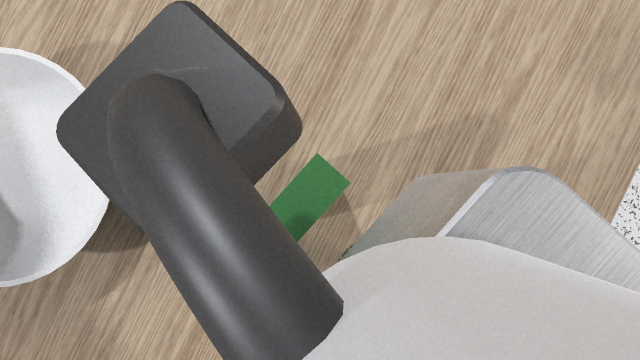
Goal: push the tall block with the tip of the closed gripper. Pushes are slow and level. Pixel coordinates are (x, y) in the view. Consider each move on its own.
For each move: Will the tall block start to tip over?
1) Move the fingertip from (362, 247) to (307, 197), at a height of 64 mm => Yes
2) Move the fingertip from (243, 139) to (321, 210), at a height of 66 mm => Yes
